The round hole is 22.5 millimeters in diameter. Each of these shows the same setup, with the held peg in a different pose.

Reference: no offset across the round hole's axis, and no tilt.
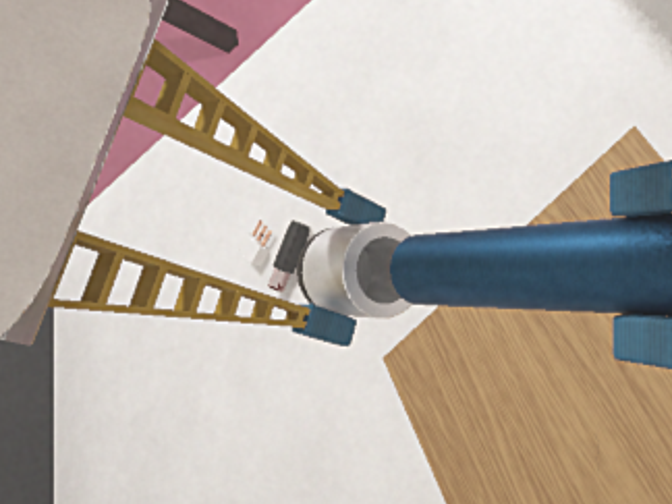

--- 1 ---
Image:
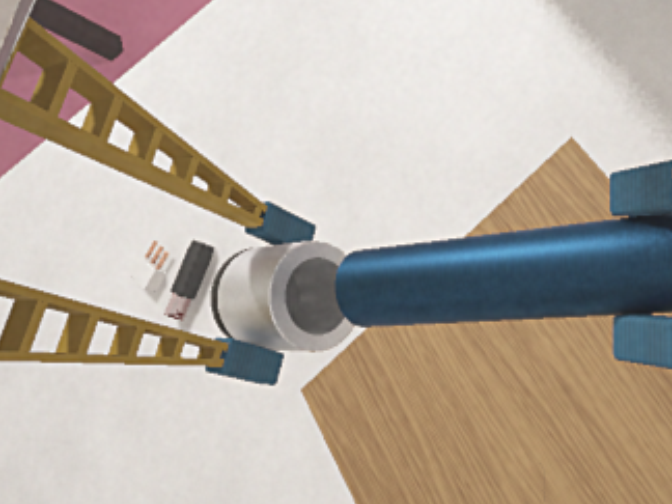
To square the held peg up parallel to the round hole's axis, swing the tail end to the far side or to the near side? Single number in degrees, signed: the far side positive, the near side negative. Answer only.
-9
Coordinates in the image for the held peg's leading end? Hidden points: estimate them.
(362, 288)

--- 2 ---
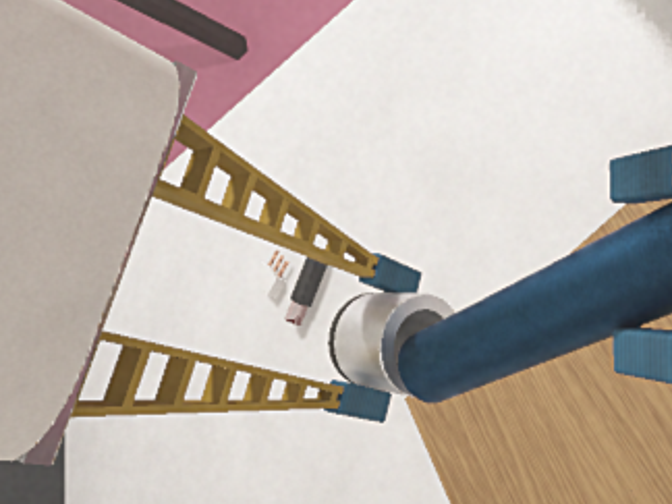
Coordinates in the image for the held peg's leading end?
(428, 367)

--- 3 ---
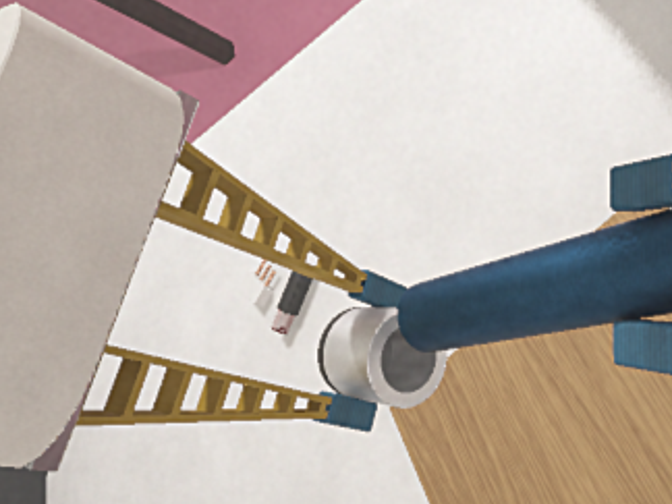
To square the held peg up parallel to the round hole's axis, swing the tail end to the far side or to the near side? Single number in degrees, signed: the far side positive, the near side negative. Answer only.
+4
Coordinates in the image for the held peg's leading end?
(427, 317)

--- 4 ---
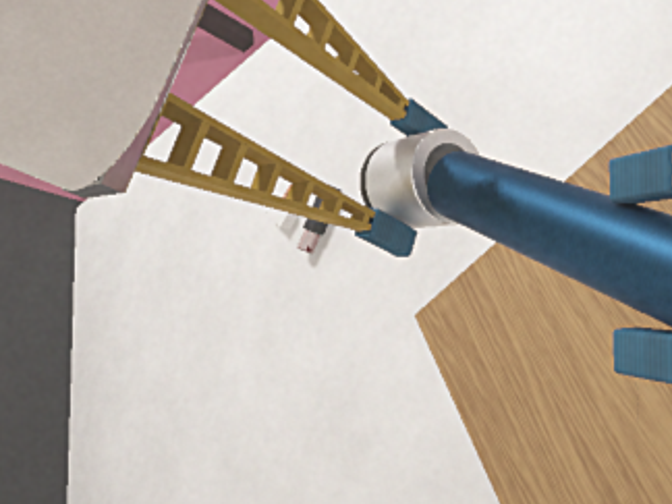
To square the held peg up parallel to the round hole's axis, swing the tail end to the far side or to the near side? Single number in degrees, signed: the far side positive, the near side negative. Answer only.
+13
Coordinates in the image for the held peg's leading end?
(458, 185)
